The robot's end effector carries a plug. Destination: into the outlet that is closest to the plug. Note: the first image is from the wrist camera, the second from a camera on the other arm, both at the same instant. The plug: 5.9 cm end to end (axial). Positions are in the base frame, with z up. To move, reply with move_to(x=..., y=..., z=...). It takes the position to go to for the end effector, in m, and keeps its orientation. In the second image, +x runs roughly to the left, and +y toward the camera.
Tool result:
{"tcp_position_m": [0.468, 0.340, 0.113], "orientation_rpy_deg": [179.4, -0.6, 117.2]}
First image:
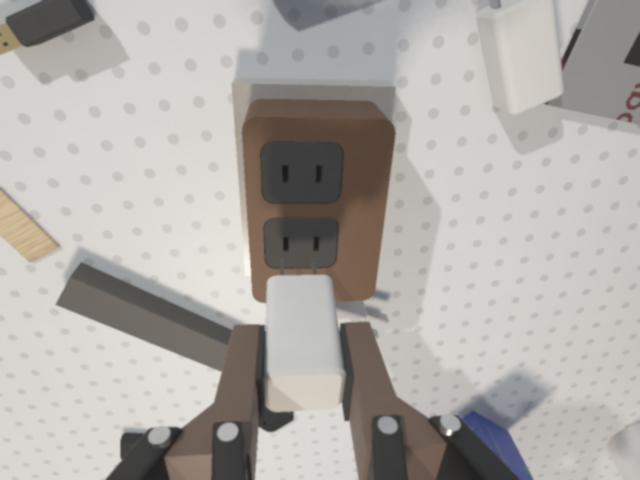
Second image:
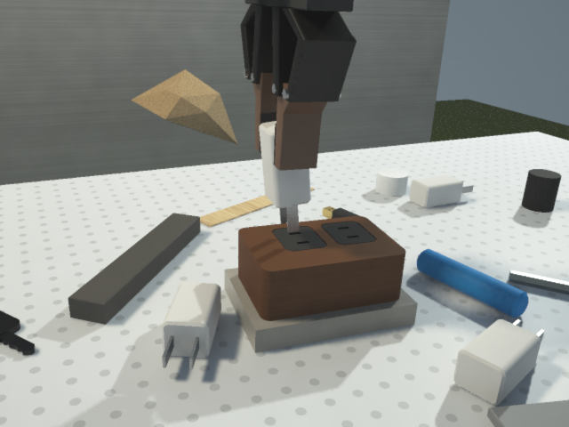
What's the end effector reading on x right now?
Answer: 0.468
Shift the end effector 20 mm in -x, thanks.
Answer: move_to(x=0.448, y=0.340, z=0.113)
